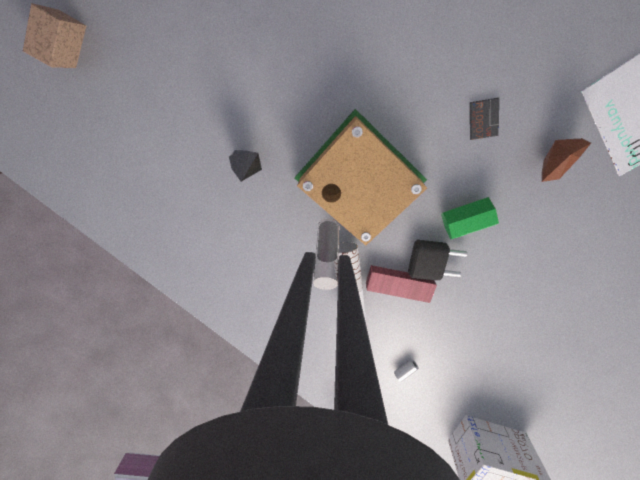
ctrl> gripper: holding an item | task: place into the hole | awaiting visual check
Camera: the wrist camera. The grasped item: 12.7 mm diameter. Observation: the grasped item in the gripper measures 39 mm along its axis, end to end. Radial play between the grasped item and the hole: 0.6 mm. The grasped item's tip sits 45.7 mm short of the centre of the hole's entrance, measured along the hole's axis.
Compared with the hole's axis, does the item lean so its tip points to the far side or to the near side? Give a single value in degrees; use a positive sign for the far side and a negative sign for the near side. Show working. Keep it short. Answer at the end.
Tip at [328, 225]
30 mm back along its center line: [326, 268]
If it were straight, that would be at [326, 247]
The difference has a component of 24.3 px to the far side
At about 1.7 px/mm, that's 24.3 / 1.7 = 14.3 mm
Its back end leans asin(14.3 / 30) = 28° that way, so its tip points to the near side
Answer: -28
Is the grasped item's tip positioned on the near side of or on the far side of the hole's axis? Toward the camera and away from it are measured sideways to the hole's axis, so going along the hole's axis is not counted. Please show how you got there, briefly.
Tip at [328, 225], hole at [331, 193]
Gap along the axis ≈ 45.7 mm
Pushed straight in, it lands at [330, 201]
Its miss has a component of 7.8 px to the far side
Scale that way ≈ 1.37 px/mm
Offset = 7.8 / 1.37 = 5.7 mm
Answer: Far side
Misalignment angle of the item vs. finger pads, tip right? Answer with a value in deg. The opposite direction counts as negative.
-1
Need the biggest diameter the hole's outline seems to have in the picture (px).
20 px
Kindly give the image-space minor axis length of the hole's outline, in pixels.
19 px
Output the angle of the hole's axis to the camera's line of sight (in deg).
17 degrees
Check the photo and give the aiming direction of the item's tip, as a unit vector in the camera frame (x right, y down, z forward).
[0.05, -0.79, 0.61]
